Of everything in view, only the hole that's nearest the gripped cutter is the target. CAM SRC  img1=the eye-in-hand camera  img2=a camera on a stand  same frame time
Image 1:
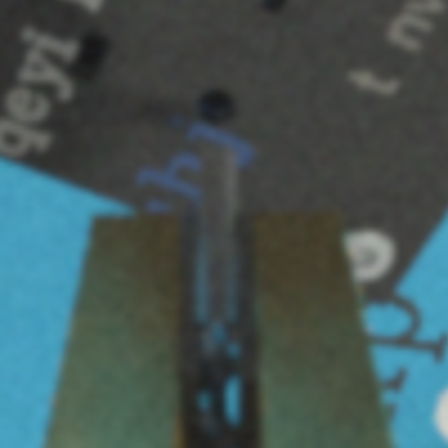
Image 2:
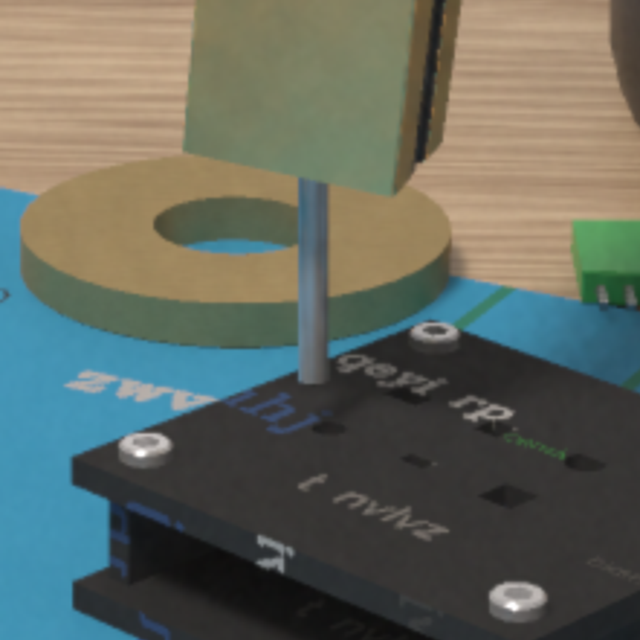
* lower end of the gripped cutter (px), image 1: (216, 155)
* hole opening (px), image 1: (215, 108)
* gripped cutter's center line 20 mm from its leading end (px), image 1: (217, 292)
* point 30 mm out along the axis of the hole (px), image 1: (217, 308)
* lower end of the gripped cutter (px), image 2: (313, 381)
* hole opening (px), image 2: (329, 427)
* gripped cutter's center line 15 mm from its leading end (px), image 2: (313, 248)
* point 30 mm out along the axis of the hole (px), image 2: (334, 159)
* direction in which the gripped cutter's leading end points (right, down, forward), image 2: [0.00, 0.94, 0.34]
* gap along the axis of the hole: 5 mm
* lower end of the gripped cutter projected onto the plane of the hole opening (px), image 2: (312, 425)
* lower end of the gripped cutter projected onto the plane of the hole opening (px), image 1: (216, 126)
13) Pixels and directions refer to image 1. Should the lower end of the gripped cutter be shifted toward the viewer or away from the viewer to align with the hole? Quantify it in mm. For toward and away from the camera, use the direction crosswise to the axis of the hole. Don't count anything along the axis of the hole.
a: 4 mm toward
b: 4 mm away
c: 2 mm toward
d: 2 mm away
c
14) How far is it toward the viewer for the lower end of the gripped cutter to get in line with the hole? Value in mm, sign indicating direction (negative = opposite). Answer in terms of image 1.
+2
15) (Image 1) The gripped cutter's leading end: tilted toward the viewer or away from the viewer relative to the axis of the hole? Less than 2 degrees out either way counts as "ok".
ok
